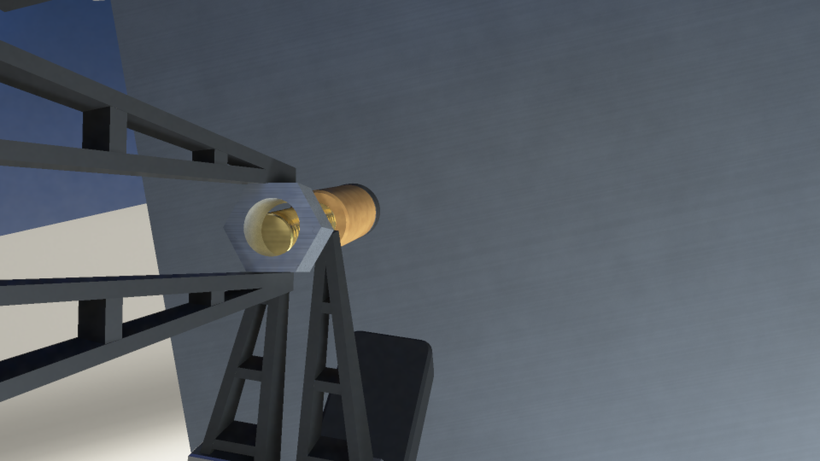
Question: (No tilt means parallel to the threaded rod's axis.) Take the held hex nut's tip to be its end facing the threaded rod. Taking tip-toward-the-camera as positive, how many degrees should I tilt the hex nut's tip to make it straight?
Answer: 3 degrees
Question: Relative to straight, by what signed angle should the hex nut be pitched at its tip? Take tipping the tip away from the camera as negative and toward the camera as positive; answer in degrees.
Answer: +3°
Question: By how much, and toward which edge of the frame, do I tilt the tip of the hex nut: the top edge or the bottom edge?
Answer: 9° toward the top edge
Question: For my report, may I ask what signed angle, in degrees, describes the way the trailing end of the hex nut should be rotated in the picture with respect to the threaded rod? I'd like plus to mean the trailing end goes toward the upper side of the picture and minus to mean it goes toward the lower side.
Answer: -9°
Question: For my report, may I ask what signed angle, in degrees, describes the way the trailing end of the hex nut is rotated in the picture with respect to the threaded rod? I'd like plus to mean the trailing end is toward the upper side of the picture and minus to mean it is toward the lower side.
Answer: +9°
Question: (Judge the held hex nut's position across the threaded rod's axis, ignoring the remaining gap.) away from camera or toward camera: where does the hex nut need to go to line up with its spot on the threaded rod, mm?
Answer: away from camera, 5.3 mm
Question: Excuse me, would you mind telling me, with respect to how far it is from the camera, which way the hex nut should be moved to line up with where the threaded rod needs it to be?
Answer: Farther from the camera
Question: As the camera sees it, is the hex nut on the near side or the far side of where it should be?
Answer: the near side
